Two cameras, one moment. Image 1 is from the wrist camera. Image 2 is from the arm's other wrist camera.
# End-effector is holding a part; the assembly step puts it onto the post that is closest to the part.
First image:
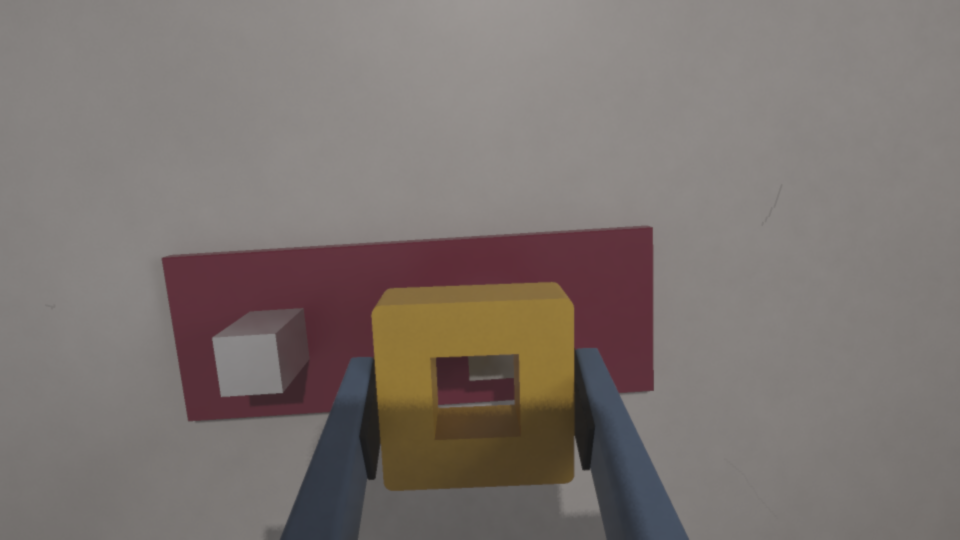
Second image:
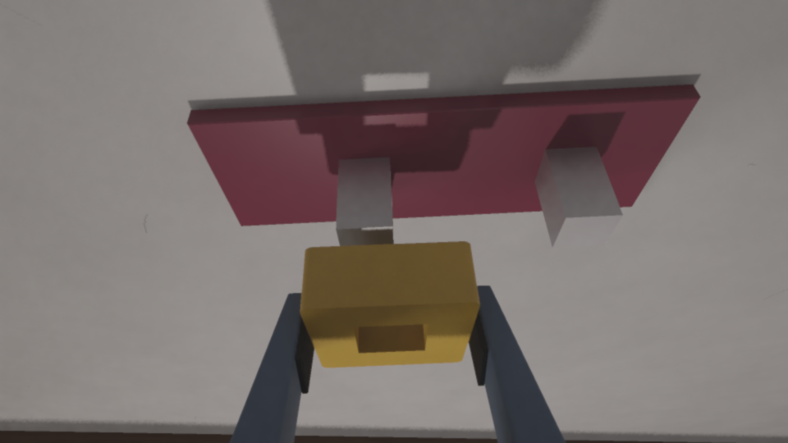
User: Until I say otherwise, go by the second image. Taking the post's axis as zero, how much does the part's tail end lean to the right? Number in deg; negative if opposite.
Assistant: 0
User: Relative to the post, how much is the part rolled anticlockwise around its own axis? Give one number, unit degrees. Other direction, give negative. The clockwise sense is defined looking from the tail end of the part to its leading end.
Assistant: -1
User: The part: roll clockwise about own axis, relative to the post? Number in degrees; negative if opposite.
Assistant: 1
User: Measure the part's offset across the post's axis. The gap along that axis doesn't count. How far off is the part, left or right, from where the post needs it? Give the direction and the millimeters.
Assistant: 6.9 mm right
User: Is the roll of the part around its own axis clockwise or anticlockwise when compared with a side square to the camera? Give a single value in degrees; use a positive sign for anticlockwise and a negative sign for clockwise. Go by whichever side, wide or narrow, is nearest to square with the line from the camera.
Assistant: 0
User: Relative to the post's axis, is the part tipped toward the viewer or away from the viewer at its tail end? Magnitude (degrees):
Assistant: 0°
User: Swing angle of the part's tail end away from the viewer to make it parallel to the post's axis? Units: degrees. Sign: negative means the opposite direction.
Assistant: 0
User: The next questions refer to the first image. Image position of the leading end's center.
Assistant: (475, 369)
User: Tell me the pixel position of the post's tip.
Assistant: (498, 349)
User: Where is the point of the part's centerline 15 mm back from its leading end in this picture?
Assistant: (476, 392)
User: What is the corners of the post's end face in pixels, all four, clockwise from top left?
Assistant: (465, 321), (528, 317), (530, 376), (469, 380)
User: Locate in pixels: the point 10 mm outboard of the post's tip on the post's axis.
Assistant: (500, 361)
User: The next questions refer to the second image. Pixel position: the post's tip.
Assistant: (366, 243)
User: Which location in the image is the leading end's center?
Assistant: (389, 282)
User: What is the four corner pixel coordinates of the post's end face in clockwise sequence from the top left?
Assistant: (335, 229), (392, 226), (394, 255), (342, 258)
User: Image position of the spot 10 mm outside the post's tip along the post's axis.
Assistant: (366, 270)
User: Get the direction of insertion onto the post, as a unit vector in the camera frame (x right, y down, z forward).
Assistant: [-0.04, -0.82, 0.57]
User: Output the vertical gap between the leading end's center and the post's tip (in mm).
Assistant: 14.9 mm
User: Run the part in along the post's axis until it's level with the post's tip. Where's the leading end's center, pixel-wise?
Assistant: (387, 241)
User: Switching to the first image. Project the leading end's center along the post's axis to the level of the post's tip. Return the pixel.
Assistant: (474, 351)
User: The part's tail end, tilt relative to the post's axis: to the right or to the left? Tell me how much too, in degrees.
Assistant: 0°
